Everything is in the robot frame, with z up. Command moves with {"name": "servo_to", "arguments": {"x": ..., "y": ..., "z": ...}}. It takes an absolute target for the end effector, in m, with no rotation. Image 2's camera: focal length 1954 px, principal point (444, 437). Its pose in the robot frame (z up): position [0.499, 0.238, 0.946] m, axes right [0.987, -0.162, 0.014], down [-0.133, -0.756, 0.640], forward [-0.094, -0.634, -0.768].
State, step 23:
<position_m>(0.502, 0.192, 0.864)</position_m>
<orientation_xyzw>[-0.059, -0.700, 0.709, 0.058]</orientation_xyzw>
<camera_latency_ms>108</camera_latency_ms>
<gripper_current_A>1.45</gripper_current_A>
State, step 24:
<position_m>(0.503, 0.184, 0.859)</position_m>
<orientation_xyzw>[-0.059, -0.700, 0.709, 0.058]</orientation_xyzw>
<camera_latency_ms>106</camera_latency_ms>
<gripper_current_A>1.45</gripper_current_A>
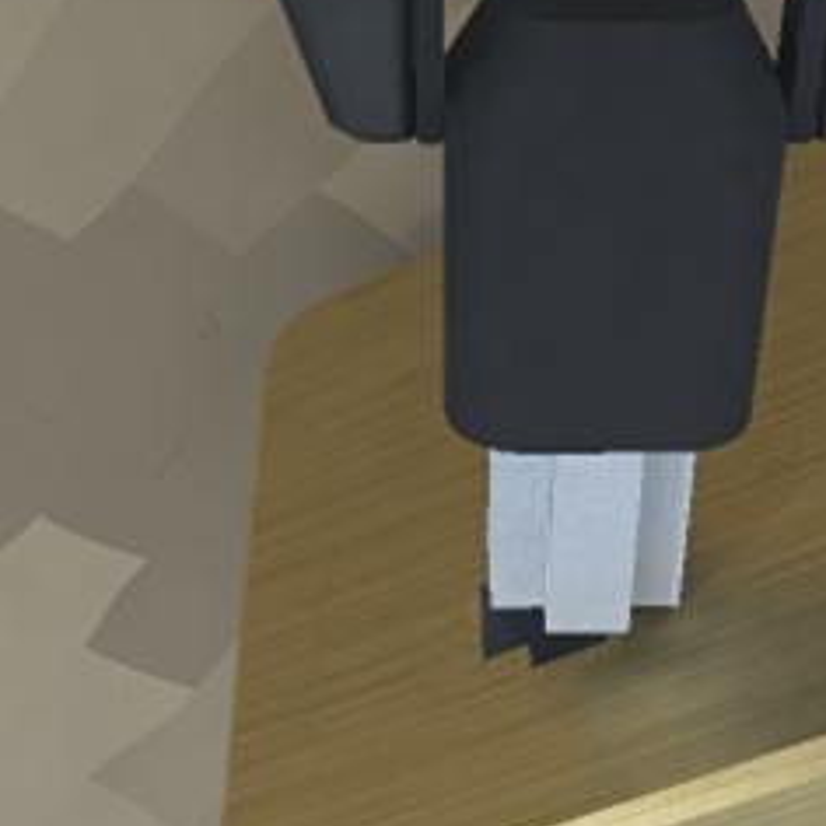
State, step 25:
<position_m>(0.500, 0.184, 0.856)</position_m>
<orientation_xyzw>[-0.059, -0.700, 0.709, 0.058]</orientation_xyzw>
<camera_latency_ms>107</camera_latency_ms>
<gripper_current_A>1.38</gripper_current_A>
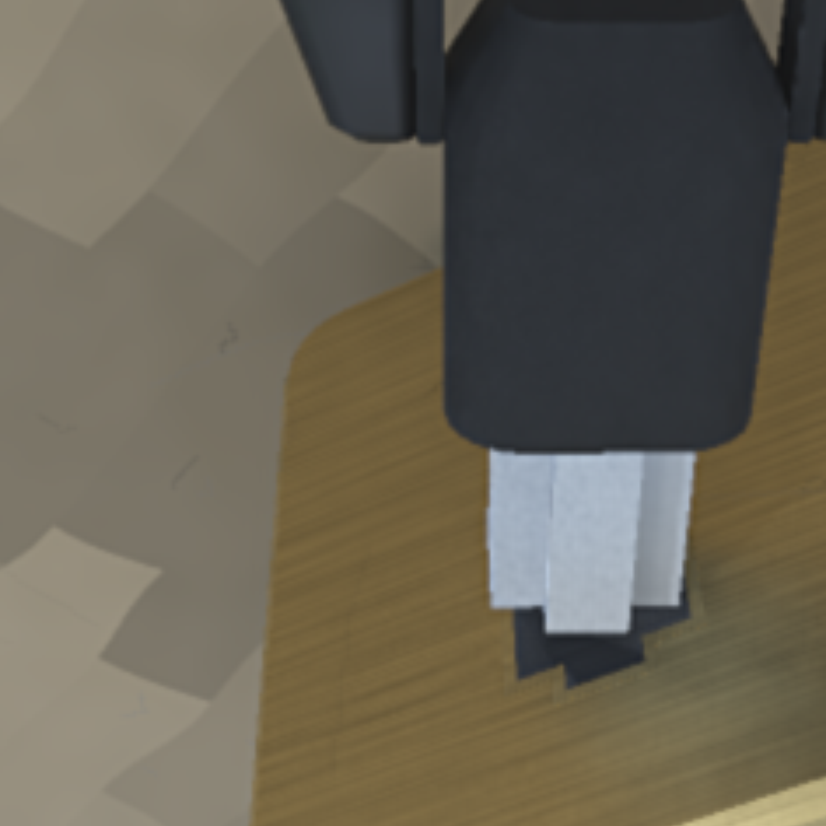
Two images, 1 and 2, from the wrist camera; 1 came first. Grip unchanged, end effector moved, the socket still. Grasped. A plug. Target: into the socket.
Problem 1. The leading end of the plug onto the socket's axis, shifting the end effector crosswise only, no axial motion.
{"name": "servo_to", "arguments": {"x": 0.500, "y": 0.184, "z": 0.857}}

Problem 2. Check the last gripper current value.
1.38 A

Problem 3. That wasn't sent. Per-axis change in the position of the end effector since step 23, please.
(-0.002, -0.008, -0.008)
